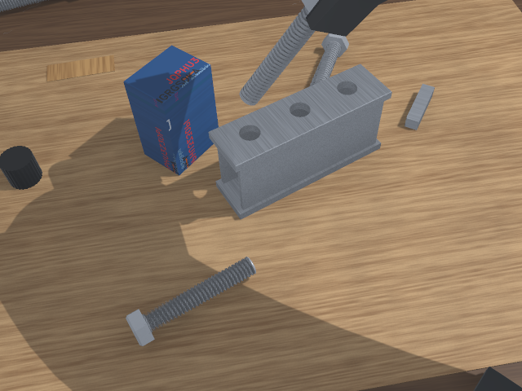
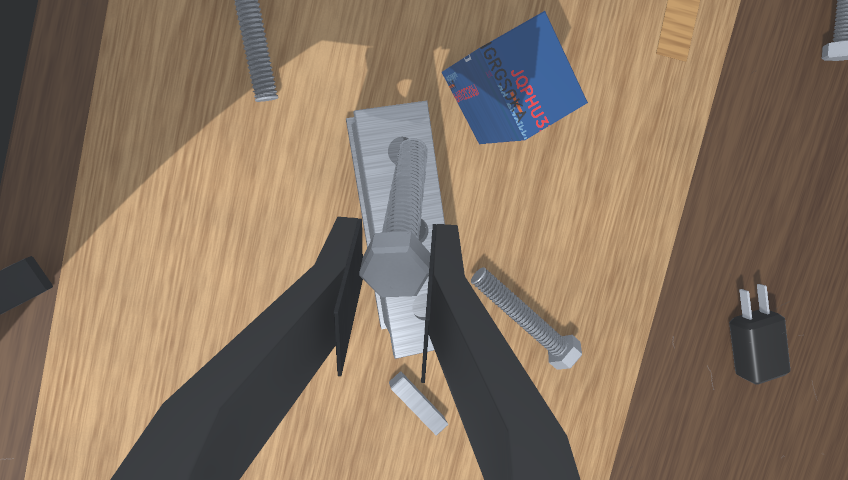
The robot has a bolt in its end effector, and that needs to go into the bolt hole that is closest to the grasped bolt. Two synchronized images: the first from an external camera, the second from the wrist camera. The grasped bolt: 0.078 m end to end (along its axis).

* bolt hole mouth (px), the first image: (249, 132)
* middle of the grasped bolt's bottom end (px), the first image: (248, 97)
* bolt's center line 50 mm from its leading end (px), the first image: (296, 35)
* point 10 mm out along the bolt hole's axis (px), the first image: (249, 121)
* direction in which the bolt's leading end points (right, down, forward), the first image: [-0.50, 0.50, 0.71]
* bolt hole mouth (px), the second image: (402, 151)
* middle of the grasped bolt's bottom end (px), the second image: (413, 150)
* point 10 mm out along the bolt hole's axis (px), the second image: (406, 151)
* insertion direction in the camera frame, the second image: [-0.20, -0.14, 0.97]
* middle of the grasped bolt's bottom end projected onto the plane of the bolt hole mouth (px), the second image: (401, 151)
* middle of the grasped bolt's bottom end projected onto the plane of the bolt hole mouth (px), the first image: (250, 133)

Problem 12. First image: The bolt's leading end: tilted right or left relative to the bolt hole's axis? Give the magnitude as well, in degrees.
left, 31 degrees

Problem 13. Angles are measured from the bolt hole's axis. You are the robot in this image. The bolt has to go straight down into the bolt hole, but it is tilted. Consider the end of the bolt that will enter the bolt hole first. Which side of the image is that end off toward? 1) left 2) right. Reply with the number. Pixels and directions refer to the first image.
1

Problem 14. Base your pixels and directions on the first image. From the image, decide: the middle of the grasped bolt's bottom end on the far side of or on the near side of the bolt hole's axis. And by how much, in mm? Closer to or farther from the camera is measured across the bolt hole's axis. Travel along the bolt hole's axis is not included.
near side, 0.4 mm

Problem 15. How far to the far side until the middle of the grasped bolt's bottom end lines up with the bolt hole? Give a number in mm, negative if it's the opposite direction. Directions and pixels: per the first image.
0.4

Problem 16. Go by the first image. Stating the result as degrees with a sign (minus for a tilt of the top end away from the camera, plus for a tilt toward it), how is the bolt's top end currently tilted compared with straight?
+4°
